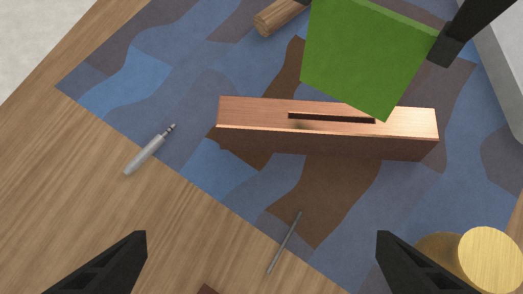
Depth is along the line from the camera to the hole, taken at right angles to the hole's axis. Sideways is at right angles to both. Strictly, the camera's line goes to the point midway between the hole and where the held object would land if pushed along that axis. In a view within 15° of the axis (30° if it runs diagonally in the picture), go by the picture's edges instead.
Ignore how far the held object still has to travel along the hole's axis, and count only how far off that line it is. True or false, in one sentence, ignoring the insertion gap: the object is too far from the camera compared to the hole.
False, it is not too far from the camera.
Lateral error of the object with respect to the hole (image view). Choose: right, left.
Right
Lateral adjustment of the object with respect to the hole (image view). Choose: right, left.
Left
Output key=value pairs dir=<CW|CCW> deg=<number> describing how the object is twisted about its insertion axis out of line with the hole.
dir=CW deg=27.9
